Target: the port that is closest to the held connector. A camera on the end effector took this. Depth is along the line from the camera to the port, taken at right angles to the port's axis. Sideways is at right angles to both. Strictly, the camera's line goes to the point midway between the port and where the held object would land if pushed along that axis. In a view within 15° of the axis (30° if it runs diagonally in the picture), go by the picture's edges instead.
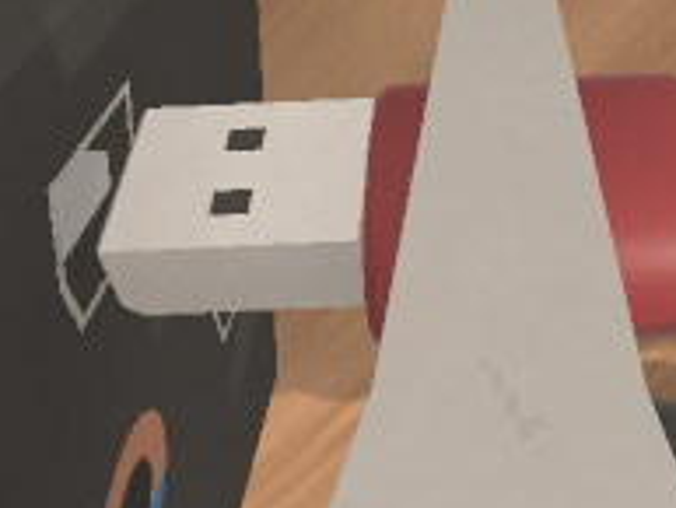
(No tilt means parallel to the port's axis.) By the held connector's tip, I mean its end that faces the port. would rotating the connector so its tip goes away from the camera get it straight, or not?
no
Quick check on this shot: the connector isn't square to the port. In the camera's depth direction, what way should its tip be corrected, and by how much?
Toward the camera, 2°
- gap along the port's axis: 2 mm
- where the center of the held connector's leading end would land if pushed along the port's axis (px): [98, 220]
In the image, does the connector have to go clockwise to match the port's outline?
Yes.
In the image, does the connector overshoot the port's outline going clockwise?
No.
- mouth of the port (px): [100, 207]
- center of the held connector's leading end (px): [138, 221]
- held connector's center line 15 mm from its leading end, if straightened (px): [439, 224]
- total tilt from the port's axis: 4°
